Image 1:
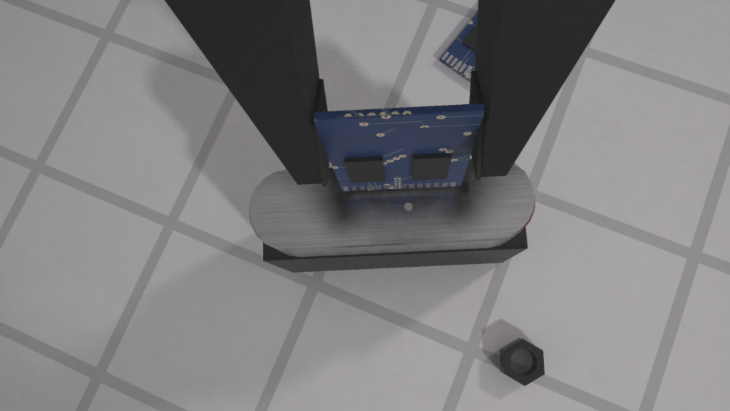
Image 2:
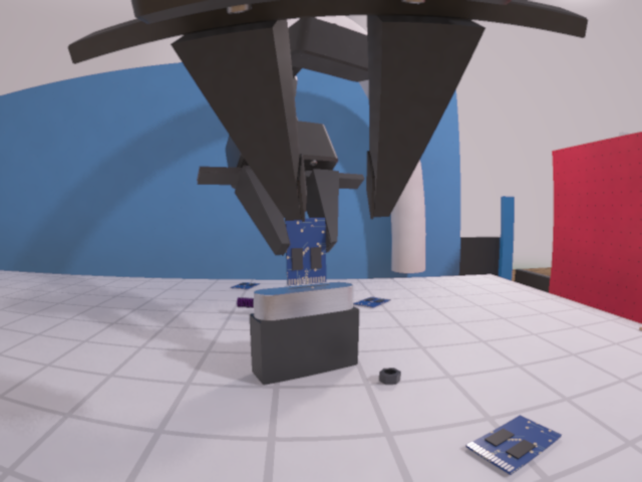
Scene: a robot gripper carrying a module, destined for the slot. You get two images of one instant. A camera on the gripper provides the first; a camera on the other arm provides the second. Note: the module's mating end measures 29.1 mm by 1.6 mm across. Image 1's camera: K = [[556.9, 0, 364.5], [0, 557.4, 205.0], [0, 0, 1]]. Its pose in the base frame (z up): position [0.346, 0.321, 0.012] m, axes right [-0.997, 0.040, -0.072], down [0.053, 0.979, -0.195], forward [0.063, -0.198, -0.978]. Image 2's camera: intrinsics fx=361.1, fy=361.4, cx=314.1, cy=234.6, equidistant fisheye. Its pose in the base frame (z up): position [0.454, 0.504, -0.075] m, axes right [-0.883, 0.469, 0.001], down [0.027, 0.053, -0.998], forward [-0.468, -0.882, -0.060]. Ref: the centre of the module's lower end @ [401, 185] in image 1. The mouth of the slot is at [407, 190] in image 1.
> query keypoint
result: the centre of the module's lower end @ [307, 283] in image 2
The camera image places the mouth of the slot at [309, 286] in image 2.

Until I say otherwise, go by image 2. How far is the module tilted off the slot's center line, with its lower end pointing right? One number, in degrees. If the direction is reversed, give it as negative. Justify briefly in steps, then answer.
Lower end at [307, 283]
30 mm back along its center line: [306, 239]
If it were straight, that would be at [307, 239]
The difference has a component of 1.2 px left
At about 1.49 px/mm, that's 1.2 / 1.49 = 0.8 mm
Its back end leans asin(0.8 / 30) = 2° that way, so its lower end points right
So: 2

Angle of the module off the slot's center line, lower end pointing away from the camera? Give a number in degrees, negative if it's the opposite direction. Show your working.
If it were straight, the module would be seen about 79° from end-on
It's seen about 82° from end-on
Its back end leans 82 - 79 = 3° farther from the camera, so its lower end points closer to the camera
So: -3

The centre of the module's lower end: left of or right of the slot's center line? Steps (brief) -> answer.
Lower end at [307, 283], slot at [309, 286]
Gap along the axis ≈ 2.0 mm
Pushed straight in, it lands at [307, 286]
Its miss has a component of 2.5 px left
Scale that way ≈ 1.47 px/mm
Offset = 2.5 / 1.47 = 1.7 mm
So: left
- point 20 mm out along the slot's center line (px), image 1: [407, 169]
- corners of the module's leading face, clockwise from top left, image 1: [342, 185], [460, 180], [460, 186], [342, 191]
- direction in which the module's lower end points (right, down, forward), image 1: [0.07, 0.25, 0.96]
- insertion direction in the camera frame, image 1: [0.07, 0.19, 0.98]
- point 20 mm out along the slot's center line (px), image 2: [309, 257]
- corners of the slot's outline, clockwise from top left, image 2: [288, 288], [328, 284], [330, 284], [290, 289]
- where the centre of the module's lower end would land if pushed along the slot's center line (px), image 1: [401, 187]
